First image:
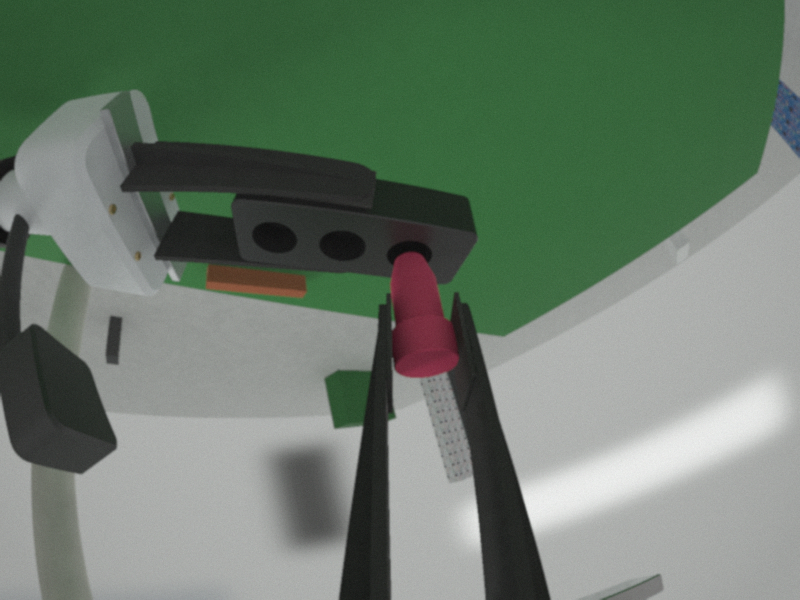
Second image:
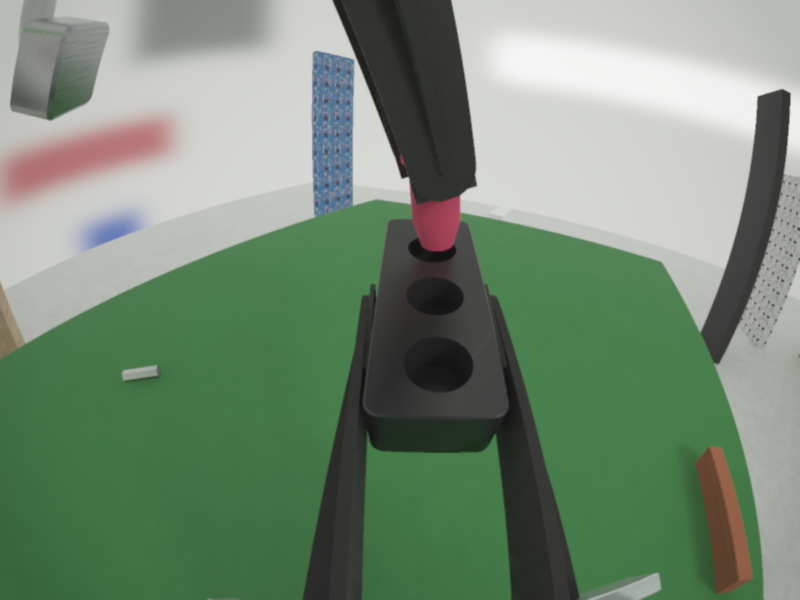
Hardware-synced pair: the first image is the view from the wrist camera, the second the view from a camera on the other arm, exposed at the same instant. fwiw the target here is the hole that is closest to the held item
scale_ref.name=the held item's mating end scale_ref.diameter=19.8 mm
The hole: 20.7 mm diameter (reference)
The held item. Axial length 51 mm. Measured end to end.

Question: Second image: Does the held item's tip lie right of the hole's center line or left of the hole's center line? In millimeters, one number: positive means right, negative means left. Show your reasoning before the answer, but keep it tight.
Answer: Tip at (437, 243), hole at (432, 248)
Gap along the axis ≈ 2.3 mm
Pushed straight in, it lands at (436, 247)
Its miss has a component of 4.6 px right
Scale that way ≈ 2.34 px/mm
Offset = 4.6 / 2.34 = 2.0 mm
Answer: 2.0
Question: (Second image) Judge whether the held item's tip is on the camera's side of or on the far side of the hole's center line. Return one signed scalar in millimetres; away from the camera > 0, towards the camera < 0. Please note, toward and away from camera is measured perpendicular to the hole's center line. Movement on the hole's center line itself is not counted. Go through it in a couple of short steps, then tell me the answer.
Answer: The second image: tip at (437, 243), hole at (432, 248)
The first image: tip at (409, 262), hole at (409, 255)
Let g be the gap along the axis, d the offset away from the second image's camera, and s the offset to the right in the second image
s ≈ 2.0 mm
In the second image it looks 2.3 mm out along the axis: 0.84 g + 0.54 d = 2.3
In the first image it looks -0.1 mm across the axis (right is positive): 0.93 d - 0.37 s = -0.1
Solving: g = 2.3 mm, d = 0.7 mm
Answer: 0.7
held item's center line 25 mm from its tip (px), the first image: (417, 308)
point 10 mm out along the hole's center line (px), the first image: (410, 273)
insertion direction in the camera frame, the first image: [-0.02, -0.85, 0.53]
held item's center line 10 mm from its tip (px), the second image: (436, 221)
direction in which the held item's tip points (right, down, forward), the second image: [0.09, 0.79, 0.61]
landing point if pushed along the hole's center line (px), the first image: (409, 258)
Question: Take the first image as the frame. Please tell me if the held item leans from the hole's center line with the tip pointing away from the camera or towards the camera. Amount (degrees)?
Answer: 4° away
